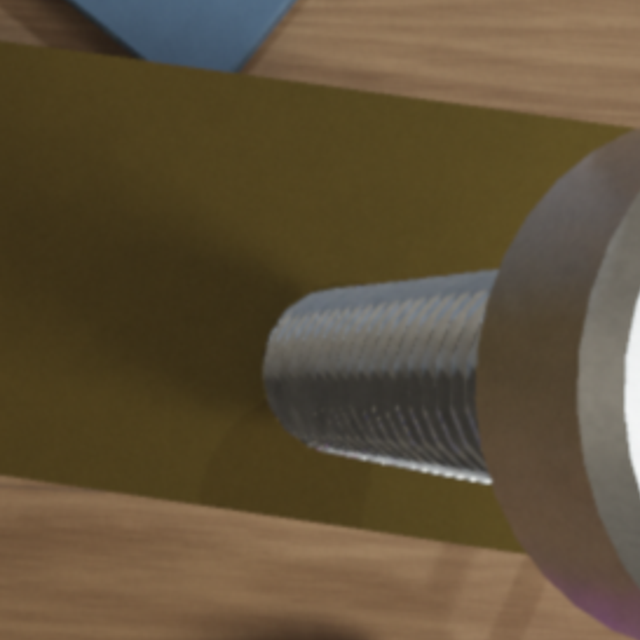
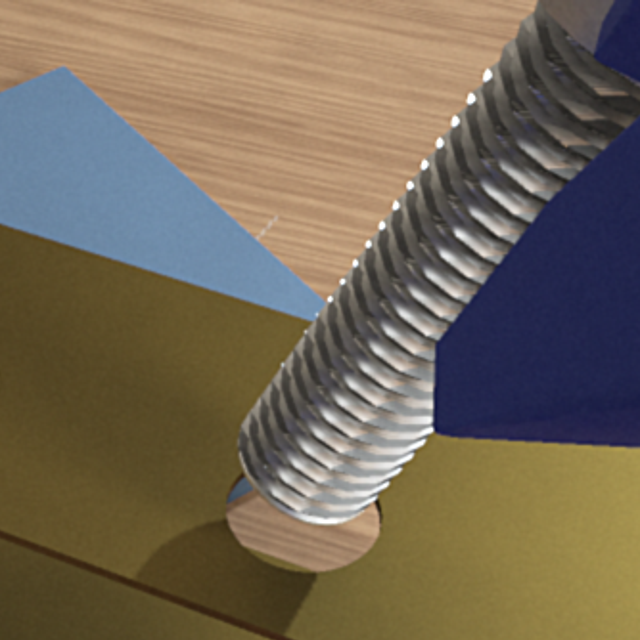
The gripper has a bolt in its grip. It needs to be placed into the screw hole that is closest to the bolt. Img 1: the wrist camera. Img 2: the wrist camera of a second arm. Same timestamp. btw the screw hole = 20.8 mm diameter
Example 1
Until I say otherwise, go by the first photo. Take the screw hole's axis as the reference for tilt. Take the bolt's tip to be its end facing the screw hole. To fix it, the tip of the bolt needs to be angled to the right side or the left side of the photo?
It needs to be angled to the right side.
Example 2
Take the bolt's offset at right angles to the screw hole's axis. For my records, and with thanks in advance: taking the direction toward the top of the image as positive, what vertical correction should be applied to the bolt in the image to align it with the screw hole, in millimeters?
+0.7 mm
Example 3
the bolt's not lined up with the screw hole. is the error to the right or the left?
to the left
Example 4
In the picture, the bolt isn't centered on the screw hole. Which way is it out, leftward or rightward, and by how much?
Leftward, 0.9 mm
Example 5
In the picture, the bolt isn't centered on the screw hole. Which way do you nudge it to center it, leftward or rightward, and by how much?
Rightward, 0.9 mm
